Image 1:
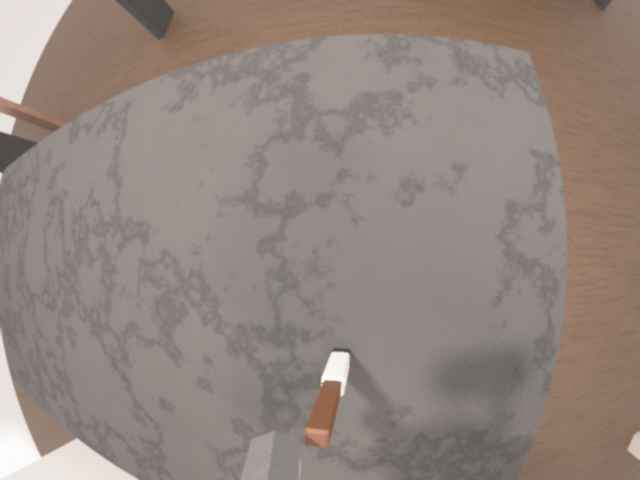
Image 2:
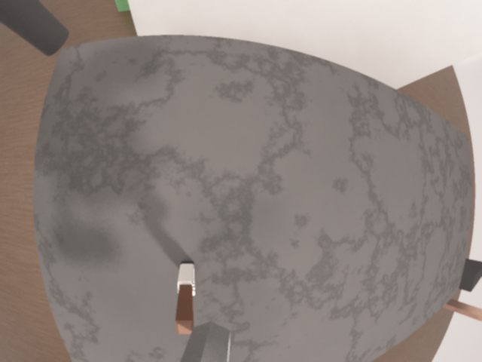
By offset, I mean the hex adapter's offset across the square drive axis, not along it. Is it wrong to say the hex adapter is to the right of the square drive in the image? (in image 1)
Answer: Yes
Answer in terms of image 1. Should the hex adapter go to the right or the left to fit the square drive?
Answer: It should go to the right.
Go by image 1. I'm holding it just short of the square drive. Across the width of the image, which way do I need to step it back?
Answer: To the right.
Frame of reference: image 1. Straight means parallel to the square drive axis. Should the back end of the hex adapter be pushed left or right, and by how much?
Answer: Left, 13°
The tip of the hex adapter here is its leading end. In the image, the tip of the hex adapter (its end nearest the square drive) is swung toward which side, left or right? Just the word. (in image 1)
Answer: left
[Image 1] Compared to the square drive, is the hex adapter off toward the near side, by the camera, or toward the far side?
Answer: Toward the far side, 5.0 mm.
